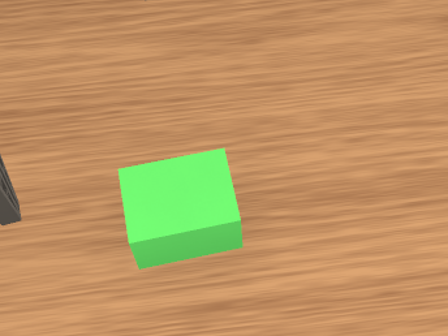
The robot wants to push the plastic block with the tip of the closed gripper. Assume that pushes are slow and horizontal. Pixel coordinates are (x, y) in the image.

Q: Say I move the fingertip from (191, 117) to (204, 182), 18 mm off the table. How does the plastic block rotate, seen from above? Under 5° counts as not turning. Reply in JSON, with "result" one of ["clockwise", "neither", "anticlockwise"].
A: {"result": "clockwise"}
